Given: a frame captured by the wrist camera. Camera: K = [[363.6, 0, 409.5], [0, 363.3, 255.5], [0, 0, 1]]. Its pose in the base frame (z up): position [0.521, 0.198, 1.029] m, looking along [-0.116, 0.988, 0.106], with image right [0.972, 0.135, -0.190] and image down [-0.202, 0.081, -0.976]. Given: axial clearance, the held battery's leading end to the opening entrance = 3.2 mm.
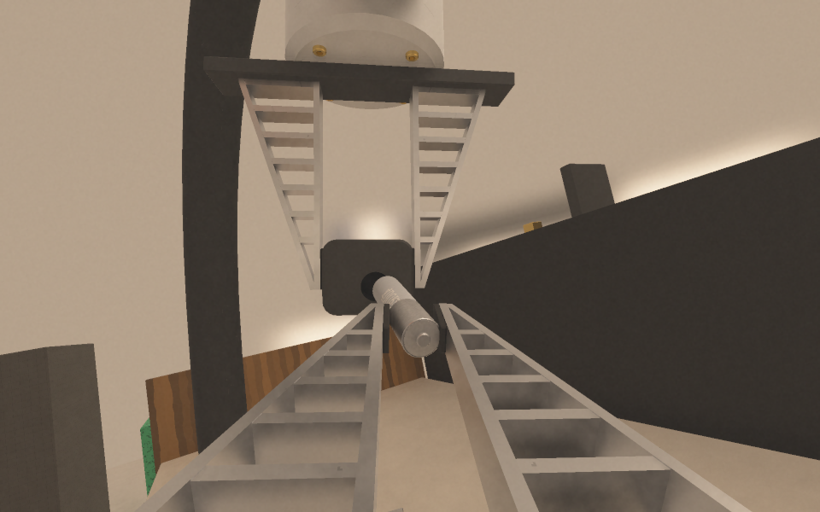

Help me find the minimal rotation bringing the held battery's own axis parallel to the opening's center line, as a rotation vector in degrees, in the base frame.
[-11, -2, -7]
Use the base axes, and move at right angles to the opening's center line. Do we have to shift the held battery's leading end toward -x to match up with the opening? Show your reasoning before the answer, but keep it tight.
Move to the right ≈ -4.0 mm, along [0.95, 0.25, -0.18]
Move toward the bottom of the picture ≈ -0.9 mm, along [-0.20, 0.10, -0.97]
x: -4.0 × 0.95 + -0.9 × -0.2 = -3.6 mm
Final answer: Yes
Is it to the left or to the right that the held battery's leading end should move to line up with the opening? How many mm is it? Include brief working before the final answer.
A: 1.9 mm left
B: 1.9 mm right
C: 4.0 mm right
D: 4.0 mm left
Leading end at (386, 289), opening at (375, 286)
Gap along the axis ≈ 3.2 mm
Pushed straight in, it lands at (386, 288)
Its miss has a component of 10.7 px to the right
Scale that way ≈ 2.7 px/mm
Offset = 10.7 / 2.7 = 4.0 mm
Final answer: D
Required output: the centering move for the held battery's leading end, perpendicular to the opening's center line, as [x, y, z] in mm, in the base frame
[-3.6, -1.1, 1.6]
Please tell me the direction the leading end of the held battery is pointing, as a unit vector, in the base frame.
[-0.33, 0.88, 0.33]
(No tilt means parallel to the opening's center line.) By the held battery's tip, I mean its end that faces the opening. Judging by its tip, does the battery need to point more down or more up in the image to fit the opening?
down
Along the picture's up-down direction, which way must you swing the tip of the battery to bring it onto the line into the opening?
Downward
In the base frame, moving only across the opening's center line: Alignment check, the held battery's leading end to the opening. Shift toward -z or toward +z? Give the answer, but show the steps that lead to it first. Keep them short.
Move to the right ≈ -4.0 mm, along [0.95, 0.25, -0.18]
Move toward the bottom of the picture ≈ -0.9 mm, along [-0.20, 0.10, -0.97]
z: -4.0 × -0.18 + -0.9 × -0.97 = 1.6 mm
Final answer: +z
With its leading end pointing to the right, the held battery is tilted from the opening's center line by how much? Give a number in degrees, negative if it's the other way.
-9
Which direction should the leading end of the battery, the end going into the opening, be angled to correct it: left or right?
right
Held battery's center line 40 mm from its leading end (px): (417, 332)
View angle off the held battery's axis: 20°
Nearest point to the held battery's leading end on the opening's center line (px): (375, 287)
